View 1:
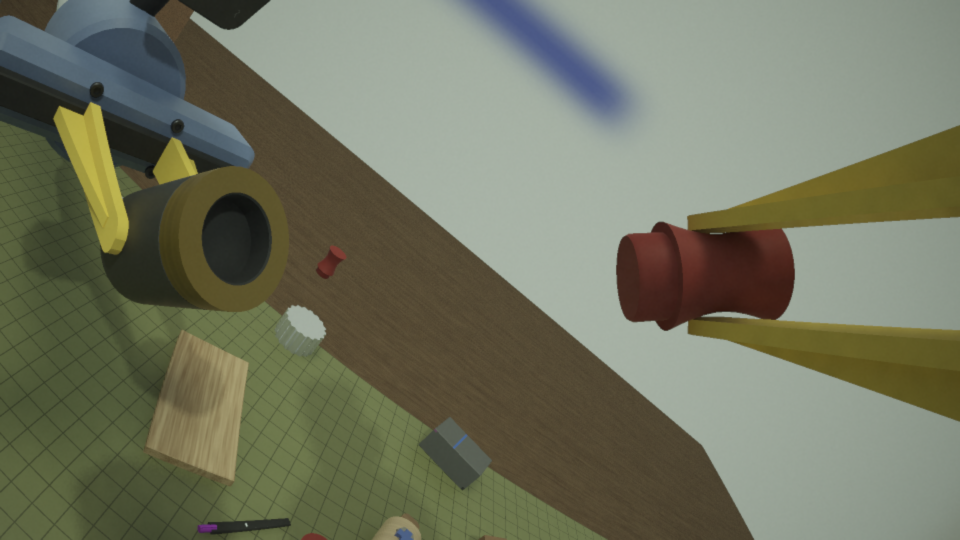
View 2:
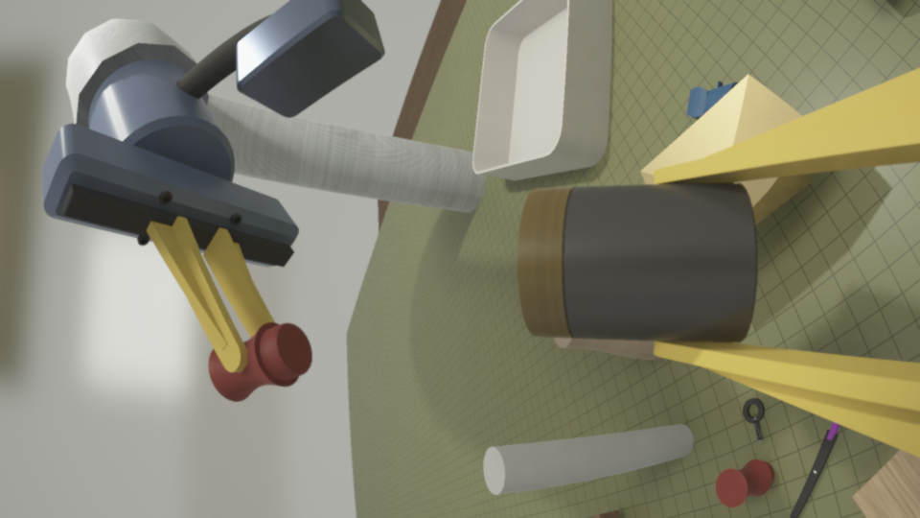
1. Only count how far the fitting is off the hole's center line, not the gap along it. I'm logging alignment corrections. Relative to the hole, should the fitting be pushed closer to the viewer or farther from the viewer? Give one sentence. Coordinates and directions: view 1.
It should be pushed closer to the viewer.

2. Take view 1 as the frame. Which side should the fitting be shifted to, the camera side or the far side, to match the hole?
The camera side, 22.9 mm.

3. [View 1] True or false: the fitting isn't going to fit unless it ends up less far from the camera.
True

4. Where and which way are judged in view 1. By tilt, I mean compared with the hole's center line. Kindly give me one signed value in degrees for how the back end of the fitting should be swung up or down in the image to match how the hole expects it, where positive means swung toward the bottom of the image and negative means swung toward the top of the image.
+2°

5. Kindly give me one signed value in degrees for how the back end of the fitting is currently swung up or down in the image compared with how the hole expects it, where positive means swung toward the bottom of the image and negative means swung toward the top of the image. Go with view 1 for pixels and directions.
-2°

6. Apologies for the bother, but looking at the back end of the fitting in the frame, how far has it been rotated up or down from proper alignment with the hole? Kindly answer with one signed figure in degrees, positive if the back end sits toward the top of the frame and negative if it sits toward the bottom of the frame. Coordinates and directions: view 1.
+2°

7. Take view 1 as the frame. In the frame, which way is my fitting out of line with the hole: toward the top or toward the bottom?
bottom

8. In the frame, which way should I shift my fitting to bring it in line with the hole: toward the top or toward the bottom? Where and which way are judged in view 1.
top

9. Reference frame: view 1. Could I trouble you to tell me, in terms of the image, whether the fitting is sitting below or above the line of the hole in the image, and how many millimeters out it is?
Below, 9.1 mm

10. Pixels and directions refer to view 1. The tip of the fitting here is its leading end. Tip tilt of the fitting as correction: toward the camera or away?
As correction, the tip should be tilted 22° away from the camera.

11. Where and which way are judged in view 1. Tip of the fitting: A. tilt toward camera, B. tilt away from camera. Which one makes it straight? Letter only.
B

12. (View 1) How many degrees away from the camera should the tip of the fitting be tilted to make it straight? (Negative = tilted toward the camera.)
22°
